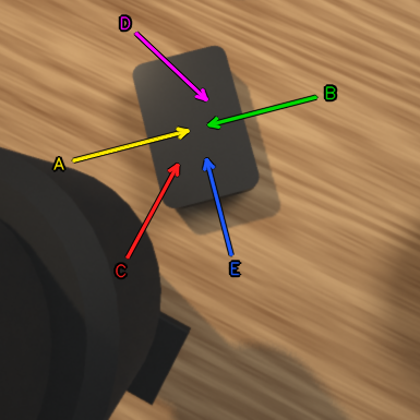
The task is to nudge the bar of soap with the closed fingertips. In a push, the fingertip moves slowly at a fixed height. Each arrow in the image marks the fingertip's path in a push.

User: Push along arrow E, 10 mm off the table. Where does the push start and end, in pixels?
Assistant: From (231, 254) to (206, 159)

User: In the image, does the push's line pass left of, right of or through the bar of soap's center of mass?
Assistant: Through it

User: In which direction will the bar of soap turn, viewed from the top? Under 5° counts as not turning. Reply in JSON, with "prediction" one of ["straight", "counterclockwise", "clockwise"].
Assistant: {"prediction": "straight"}
